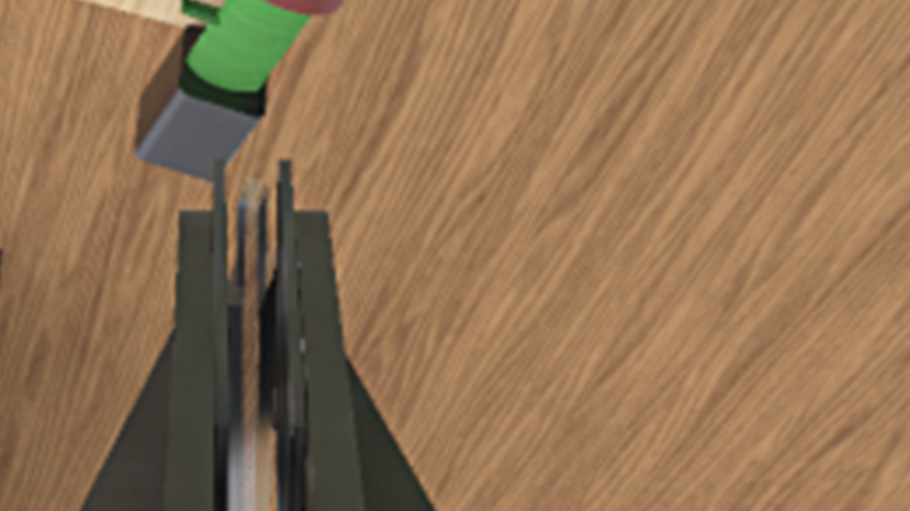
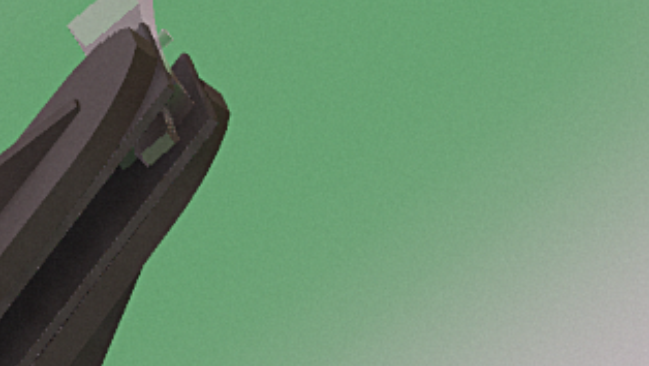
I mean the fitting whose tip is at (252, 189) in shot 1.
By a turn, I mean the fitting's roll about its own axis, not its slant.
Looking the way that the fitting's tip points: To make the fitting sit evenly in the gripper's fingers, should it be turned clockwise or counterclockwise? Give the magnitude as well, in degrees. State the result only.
Clockwise, 12 deg
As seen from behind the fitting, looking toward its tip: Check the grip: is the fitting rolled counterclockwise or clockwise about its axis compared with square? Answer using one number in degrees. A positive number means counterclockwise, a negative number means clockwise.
+12
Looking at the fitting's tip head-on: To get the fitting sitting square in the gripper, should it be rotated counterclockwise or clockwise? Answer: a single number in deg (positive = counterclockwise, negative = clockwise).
+12
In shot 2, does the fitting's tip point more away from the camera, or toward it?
Toward
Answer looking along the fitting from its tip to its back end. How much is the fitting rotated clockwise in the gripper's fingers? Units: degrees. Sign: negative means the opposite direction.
+12
